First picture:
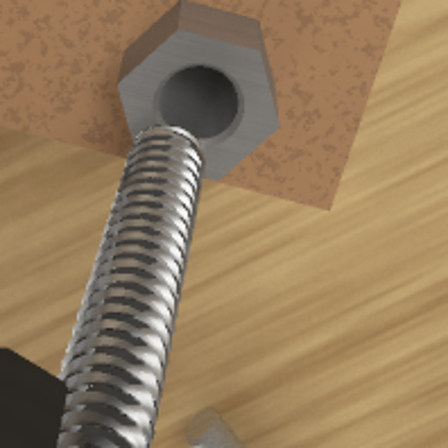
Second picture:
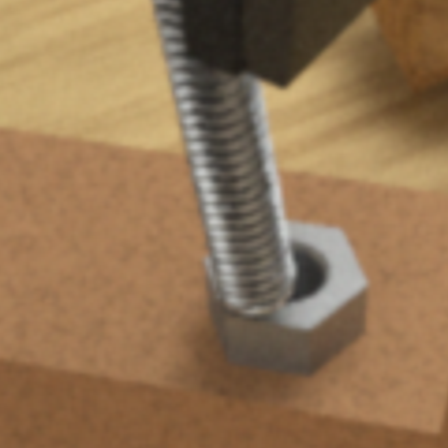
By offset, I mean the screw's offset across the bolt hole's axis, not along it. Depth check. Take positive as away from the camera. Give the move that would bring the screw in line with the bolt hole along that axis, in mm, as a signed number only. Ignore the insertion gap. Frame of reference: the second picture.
+5
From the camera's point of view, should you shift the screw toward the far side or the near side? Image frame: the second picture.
The far side
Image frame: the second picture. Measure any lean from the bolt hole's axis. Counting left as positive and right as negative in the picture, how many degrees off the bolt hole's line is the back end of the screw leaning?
6.1°
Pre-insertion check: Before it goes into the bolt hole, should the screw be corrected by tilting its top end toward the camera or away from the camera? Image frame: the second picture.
Its top end should be tilted 4.0° away from the camera.
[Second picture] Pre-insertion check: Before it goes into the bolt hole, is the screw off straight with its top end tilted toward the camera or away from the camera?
Its top end is tilted 4.0° toward the camera.
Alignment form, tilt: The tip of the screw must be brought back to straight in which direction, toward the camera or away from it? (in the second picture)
The tip must be brought back 4.0° toward the camera.
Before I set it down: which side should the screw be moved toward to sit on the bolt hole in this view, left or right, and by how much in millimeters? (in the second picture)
Right, 4 millimeters
